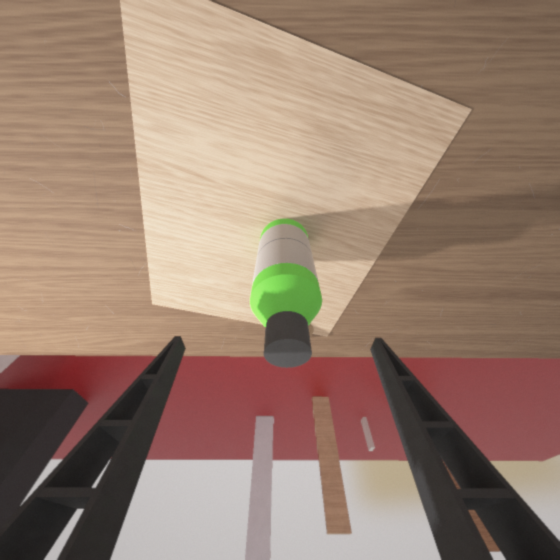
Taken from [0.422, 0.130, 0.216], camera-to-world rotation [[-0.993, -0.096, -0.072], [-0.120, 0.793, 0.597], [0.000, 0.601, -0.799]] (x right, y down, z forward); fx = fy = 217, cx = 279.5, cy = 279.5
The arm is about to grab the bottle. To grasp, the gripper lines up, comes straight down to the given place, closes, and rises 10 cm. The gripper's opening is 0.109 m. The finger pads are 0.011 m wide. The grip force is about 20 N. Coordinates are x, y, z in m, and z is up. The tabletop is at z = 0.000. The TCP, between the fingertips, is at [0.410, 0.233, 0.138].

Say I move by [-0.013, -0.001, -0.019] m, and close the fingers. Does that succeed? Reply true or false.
true

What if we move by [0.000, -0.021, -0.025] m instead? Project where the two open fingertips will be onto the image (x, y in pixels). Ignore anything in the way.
[193, 287] and [371, 288]

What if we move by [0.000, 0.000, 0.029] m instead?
[161, 394] and [393, 395]

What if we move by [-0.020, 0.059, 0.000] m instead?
[223, 393] and [369, 394]

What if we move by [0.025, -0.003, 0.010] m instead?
[127, 351] and [335, 352]
